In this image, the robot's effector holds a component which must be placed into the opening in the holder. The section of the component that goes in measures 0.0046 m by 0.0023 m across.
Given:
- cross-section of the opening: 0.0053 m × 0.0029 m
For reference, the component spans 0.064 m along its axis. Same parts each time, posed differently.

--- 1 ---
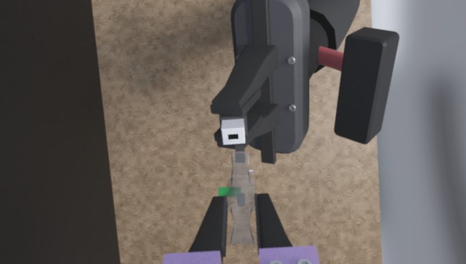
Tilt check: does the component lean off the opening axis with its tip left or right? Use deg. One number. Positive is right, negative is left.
-1
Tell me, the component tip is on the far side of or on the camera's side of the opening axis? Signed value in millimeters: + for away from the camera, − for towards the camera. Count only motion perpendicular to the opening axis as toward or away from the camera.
-1.1
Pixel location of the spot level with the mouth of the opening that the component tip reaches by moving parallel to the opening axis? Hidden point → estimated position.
(239, 135)

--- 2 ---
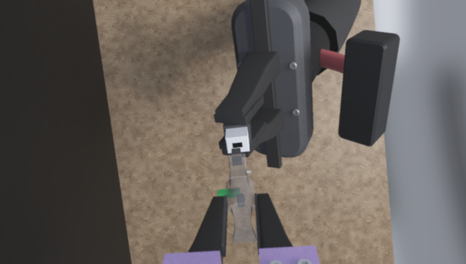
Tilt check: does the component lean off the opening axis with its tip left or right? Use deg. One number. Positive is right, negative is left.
-3
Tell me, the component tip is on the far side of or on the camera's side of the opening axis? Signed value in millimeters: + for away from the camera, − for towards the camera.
-4.2
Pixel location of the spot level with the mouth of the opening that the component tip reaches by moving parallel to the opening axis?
(236, 138)

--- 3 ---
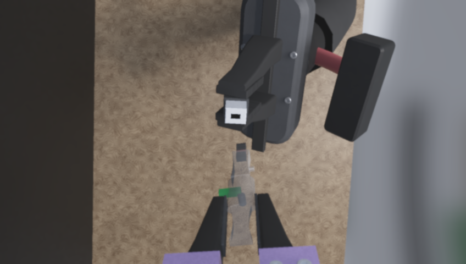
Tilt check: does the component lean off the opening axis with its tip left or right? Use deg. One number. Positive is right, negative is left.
0
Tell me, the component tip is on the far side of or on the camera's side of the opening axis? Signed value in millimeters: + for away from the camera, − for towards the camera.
1.8
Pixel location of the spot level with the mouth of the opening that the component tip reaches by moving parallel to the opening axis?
(241, 119)

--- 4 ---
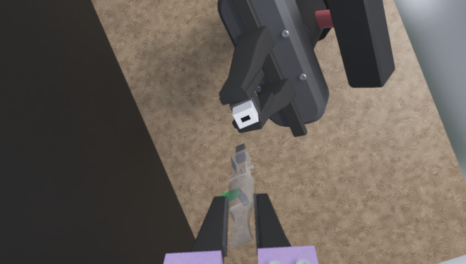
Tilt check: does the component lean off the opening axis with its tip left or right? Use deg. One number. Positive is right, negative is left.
0
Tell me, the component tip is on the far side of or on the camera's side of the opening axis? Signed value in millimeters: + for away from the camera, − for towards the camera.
0.7
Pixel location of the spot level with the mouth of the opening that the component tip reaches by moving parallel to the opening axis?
(240, 119)

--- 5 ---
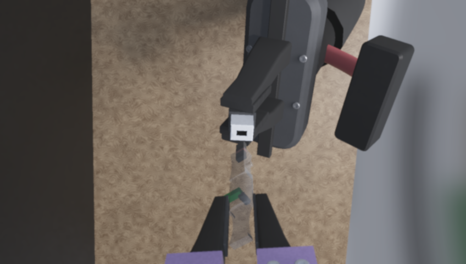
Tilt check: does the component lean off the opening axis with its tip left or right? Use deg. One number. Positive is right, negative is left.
0
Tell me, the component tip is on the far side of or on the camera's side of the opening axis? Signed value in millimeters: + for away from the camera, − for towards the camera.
0.0
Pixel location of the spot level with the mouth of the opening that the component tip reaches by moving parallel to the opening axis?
(241, 133)
